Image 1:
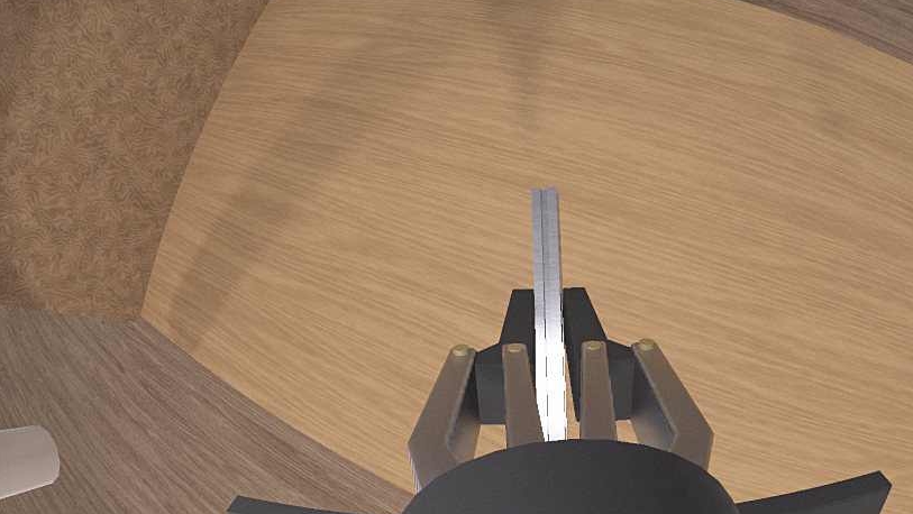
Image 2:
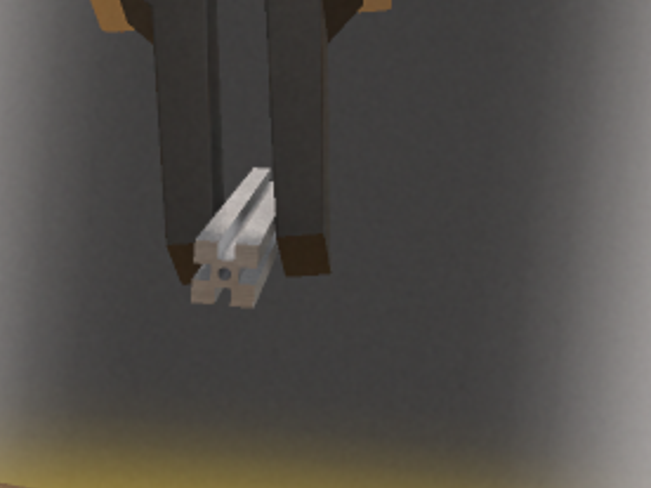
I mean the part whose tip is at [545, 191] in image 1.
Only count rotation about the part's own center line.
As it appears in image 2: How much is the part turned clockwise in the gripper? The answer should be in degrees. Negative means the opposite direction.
+10
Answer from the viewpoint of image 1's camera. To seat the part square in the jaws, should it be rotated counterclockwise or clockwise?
Clockwise
